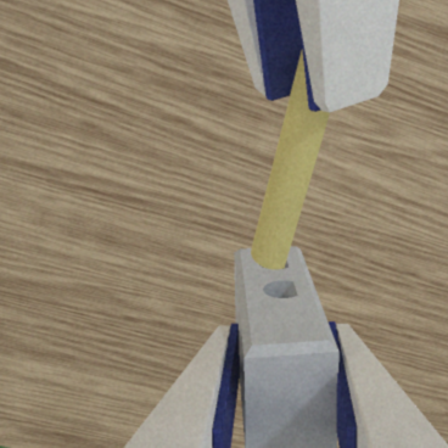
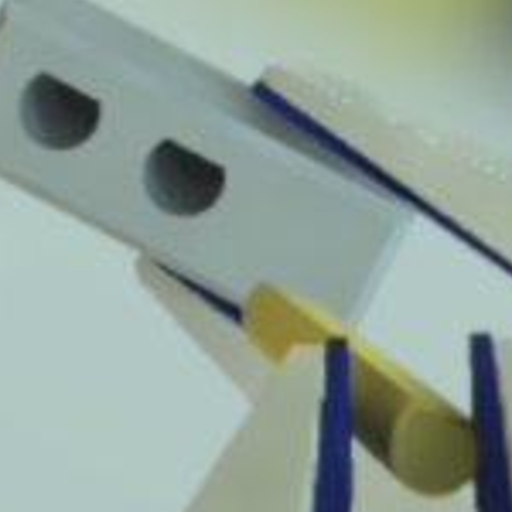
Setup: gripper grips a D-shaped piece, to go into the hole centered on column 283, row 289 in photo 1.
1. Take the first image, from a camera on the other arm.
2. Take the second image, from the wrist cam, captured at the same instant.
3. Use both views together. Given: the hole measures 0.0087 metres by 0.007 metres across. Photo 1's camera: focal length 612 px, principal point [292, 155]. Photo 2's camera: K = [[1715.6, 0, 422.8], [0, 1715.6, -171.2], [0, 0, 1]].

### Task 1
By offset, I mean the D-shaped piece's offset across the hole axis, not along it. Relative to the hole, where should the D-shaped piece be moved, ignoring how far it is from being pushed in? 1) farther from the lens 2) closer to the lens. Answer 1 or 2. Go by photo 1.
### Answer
1
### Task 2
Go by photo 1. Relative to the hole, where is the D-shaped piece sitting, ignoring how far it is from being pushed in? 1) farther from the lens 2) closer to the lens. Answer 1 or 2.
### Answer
2
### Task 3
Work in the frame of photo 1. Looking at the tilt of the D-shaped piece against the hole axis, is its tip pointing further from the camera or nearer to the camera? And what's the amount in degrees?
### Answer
further, 18°
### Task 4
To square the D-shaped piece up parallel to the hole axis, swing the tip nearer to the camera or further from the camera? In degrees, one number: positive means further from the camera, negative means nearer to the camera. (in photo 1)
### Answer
-18
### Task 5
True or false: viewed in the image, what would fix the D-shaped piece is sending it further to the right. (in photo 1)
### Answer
True
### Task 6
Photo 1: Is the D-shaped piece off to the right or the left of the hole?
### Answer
It's off to the left.
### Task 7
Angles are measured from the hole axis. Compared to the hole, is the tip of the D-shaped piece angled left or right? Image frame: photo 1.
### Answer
Left.
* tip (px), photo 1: [270, 256]
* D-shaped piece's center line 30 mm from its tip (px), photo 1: [309, 117]
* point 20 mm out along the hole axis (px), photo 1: [282, 200]
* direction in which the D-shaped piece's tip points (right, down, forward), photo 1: [-0.23, 0.84, 0.50]
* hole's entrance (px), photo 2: [184, 175]
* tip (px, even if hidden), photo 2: [280, 312]
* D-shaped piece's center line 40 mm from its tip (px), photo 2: [429, 436]
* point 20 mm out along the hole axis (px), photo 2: [151, 215]
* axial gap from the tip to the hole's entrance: 14 mm
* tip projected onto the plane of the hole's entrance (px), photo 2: [292, 277]
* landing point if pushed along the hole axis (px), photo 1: [271, 324]
